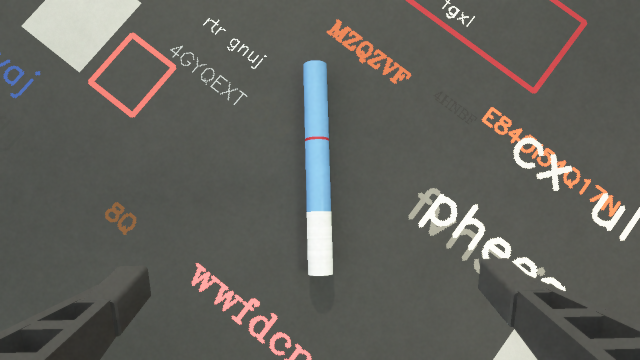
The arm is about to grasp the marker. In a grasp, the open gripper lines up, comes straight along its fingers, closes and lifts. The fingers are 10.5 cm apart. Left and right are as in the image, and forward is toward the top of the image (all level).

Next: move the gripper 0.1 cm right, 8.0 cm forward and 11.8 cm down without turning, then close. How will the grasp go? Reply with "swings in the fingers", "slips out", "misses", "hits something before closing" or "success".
slips out
